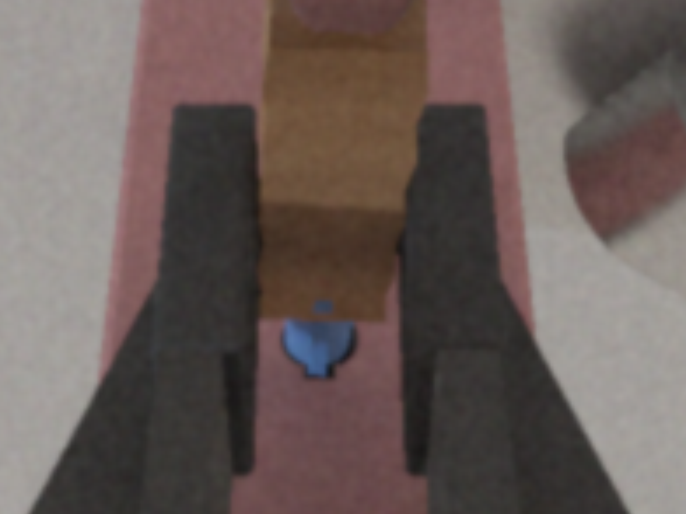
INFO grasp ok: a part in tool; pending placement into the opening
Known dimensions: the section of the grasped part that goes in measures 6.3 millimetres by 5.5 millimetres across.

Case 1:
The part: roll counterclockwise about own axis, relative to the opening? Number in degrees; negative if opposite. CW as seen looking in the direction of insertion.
0
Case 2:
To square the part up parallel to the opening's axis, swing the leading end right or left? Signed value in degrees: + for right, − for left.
3
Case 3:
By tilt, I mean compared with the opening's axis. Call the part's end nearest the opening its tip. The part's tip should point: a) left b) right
b
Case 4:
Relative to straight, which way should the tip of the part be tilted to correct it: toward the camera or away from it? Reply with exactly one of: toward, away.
toward
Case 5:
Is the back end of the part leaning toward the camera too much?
Yes
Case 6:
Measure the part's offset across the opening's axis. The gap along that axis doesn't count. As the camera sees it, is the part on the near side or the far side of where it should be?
the near side
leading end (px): [316, 337]
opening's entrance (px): [319, 338]
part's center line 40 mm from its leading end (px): [344, 54]
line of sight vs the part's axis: 26 degrees
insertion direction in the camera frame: [0.00, 0.66, 0.75]
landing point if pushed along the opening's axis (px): [316, 356]
